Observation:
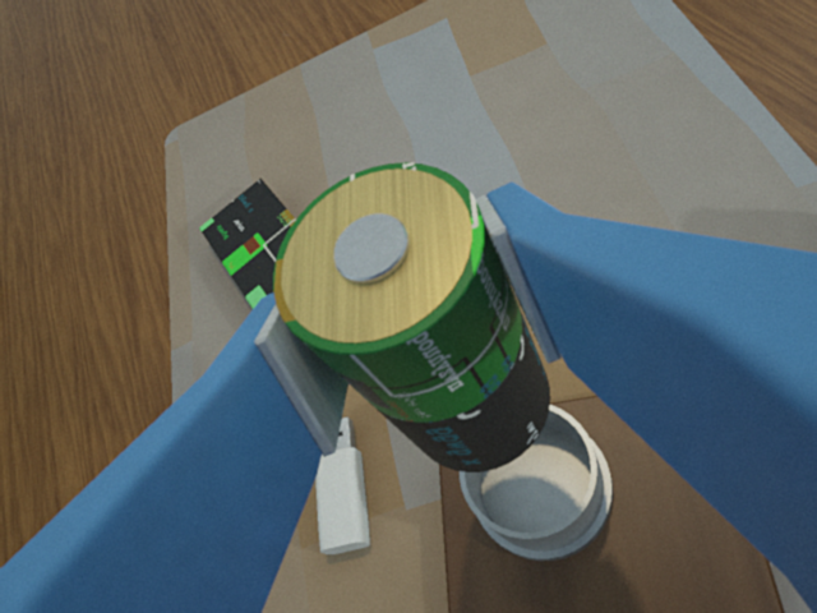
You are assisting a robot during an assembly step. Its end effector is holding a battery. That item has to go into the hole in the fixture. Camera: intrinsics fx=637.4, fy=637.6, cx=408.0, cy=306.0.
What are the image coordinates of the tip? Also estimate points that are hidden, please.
[476, 399]
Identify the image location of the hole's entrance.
[525, 466]
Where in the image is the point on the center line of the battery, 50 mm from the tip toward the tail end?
[398, 287]
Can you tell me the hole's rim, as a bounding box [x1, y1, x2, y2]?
[464, 406, 590, 532]
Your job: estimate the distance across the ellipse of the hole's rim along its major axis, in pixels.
127 px
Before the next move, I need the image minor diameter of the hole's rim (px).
125 px
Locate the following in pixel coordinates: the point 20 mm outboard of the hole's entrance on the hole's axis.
[509, 444]
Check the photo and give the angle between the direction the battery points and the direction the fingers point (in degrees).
53.1°
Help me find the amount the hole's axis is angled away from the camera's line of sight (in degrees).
18.3°
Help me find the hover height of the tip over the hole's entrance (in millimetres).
40.4 mm
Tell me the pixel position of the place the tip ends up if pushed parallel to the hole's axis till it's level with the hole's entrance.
[513, 450]
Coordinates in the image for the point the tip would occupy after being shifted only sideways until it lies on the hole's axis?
[489, 417]
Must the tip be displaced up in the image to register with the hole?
No
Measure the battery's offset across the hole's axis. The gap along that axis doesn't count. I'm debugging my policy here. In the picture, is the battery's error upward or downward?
Upward
